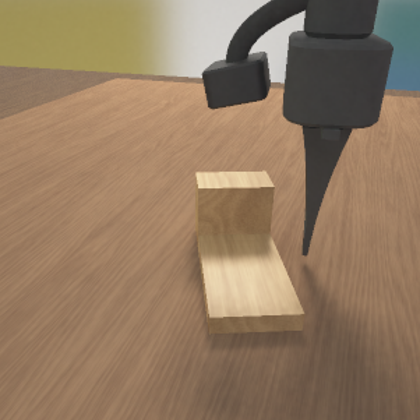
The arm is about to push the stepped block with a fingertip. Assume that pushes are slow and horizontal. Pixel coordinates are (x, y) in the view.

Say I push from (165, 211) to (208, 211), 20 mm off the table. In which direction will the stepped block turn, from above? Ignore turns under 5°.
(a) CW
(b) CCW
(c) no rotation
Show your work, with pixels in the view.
In the view, it goes mostly right.
The center of mass is at (236, 235).
The push's line passes above the center of mass.
Pushing right, above the center of mass, turns it clockwise.
Answer: a
